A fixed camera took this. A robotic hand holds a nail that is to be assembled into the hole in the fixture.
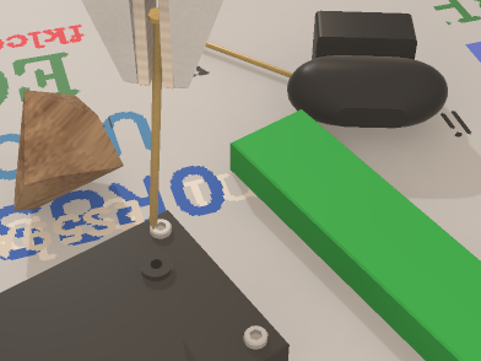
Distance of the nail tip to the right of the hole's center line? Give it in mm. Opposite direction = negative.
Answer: -0.2
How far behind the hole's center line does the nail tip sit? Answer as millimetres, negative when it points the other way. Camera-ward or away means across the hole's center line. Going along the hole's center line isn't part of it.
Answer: 1.0
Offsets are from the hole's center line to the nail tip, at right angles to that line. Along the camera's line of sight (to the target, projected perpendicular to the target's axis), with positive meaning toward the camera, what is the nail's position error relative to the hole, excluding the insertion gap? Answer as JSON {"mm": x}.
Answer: {"mm": -1.0}
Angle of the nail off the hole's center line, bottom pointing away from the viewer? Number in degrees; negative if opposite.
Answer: 1
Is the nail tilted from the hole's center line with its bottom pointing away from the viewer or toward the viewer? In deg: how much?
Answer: 1° away
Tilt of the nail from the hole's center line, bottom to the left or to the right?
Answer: Left
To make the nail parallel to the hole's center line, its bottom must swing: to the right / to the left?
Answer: Right
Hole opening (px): [156, 264]
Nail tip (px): [153, 229]
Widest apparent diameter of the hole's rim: 12 px
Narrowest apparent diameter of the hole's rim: 9 px
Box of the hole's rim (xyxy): [150, 259, 162, 268]
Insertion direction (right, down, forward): [-0.06, 0.77, 0.63]
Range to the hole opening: 22.9 cm
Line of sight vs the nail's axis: 42°
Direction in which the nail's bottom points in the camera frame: [-0.13, 0.76, 0.63]
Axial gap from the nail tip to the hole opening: 11.2 mm
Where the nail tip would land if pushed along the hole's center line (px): [155, 260]
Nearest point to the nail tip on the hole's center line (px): [154, 232]
